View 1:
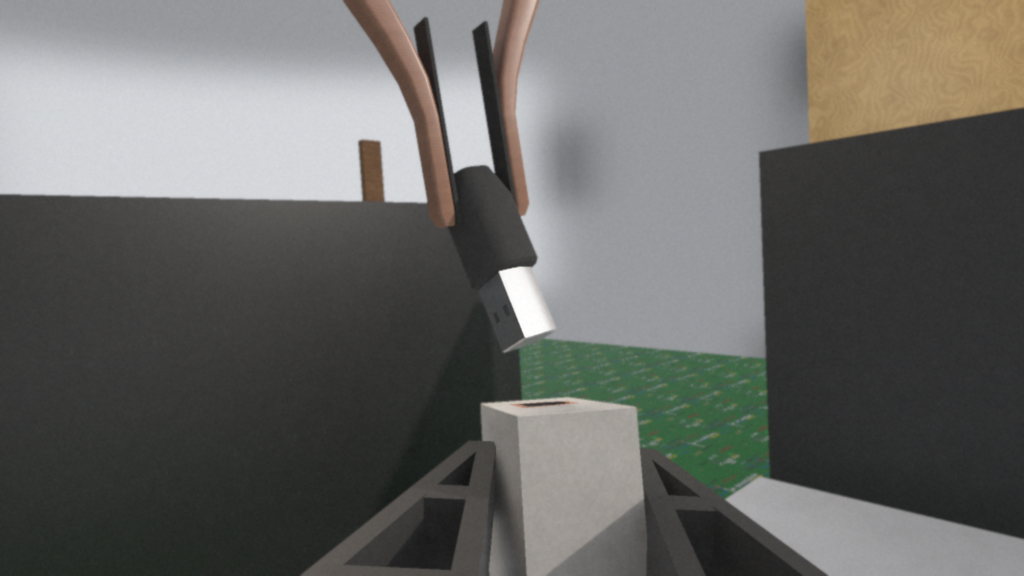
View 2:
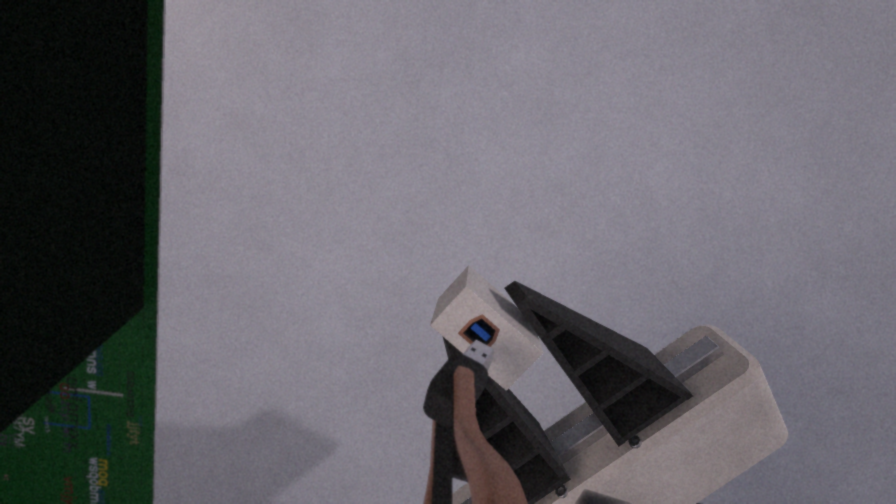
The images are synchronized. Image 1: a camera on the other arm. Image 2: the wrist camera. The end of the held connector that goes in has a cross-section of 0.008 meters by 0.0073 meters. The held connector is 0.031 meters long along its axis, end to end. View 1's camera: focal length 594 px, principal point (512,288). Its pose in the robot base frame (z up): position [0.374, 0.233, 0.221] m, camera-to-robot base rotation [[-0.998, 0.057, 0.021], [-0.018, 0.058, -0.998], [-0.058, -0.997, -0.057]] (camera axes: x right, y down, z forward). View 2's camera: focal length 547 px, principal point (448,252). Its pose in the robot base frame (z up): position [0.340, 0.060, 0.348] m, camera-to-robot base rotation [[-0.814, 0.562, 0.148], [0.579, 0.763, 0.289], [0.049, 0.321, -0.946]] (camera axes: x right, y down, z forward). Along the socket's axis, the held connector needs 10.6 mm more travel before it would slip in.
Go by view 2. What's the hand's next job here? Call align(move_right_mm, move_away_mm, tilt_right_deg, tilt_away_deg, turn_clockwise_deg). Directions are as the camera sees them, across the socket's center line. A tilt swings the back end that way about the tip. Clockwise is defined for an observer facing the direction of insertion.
align(-0.1, -2.8, 18, -7, 19)
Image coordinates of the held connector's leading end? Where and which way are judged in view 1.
(531,340)
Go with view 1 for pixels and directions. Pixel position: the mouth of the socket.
(544,404)
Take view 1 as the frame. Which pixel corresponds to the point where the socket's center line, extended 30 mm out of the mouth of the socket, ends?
(533,229)
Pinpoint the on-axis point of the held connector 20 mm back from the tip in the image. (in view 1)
(488,234)
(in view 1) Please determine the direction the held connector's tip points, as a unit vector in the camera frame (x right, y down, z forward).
[0.37, 0.91, -0.22]
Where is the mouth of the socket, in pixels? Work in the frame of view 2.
(480,333)
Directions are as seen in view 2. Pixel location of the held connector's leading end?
(480,353)
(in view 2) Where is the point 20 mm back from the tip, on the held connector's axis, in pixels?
(456,387)
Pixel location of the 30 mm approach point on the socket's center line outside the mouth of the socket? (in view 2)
(480,370)
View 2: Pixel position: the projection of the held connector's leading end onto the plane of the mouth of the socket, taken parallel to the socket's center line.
(480,341)
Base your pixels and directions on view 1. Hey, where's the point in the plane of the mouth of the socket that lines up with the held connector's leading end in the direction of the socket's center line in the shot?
(535,405)
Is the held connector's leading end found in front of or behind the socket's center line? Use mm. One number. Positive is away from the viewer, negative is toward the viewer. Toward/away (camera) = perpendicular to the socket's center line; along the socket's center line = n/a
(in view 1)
-2.3
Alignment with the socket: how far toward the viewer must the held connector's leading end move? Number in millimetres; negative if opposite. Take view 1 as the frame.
-2.3
